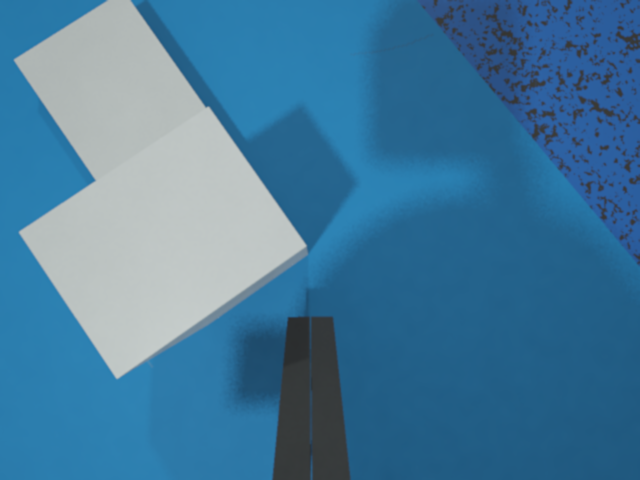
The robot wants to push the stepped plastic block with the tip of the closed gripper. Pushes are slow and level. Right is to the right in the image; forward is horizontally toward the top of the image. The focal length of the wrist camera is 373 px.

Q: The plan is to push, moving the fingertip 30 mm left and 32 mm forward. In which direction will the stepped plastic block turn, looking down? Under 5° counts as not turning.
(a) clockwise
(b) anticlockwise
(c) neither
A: c

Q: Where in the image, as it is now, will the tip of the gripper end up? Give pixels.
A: [205, 225]
